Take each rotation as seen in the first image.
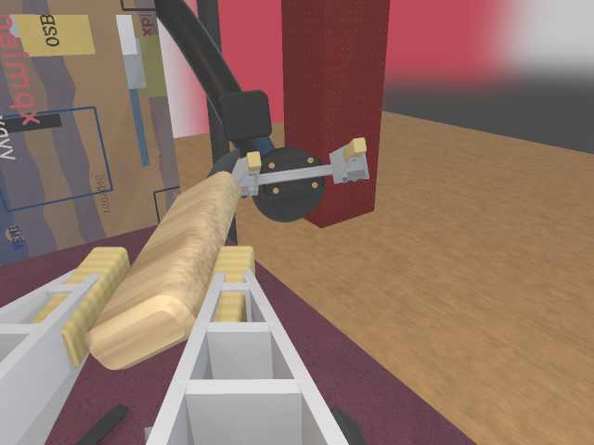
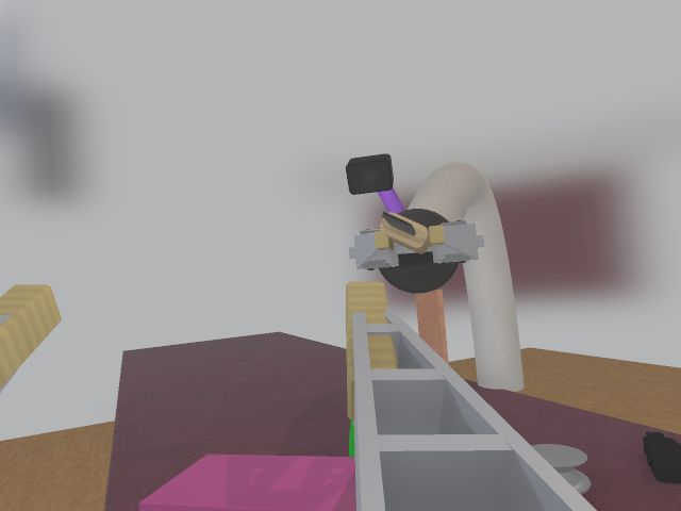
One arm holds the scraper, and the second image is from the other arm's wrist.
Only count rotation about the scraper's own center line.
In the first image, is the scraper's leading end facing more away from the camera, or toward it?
away

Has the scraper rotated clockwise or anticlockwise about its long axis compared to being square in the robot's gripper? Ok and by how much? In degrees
anticlockwise, 30°
